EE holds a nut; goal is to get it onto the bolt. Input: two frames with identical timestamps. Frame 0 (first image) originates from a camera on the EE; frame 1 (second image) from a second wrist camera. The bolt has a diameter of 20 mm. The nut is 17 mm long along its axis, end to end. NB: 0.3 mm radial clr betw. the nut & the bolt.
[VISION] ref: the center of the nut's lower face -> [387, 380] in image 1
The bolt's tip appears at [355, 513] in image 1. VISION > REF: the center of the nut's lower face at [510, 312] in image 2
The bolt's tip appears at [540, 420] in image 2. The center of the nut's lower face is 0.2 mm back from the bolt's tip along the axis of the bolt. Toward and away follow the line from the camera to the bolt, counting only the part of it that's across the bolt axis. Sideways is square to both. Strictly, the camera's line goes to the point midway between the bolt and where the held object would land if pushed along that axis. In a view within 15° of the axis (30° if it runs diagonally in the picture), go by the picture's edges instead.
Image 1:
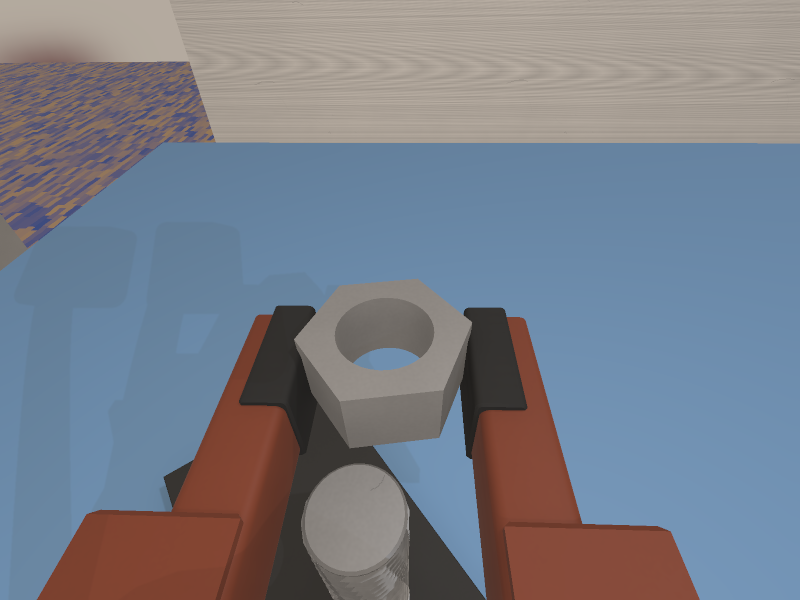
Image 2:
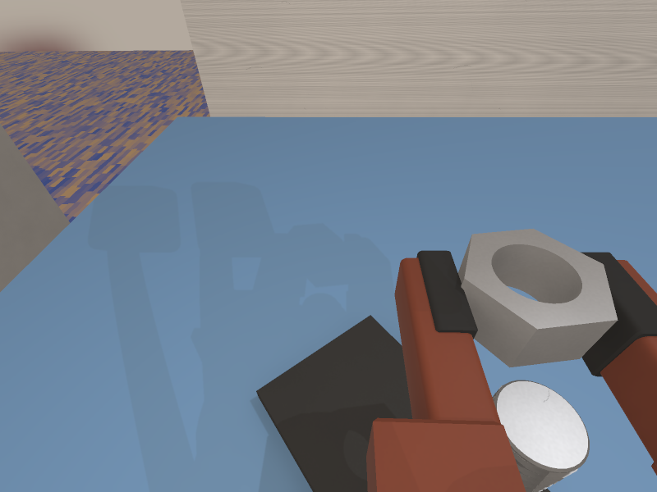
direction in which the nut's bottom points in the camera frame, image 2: [0.02, 0.74, 0.67]
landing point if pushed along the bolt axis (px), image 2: [510, 312]
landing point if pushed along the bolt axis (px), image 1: [387, 381]
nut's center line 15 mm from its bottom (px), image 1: [385, 337]
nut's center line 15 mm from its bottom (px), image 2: [531, 276]
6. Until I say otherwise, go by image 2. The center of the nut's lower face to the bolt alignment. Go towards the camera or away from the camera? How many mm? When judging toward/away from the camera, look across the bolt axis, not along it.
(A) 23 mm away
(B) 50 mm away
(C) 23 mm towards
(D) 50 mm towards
C
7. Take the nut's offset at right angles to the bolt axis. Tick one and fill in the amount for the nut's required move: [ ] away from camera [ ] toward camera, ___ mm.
Toward camera, 23 mm
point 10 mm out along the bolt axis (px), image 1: [349, 490]
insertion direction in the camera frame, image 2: [0.01, 0.74, 0.68]
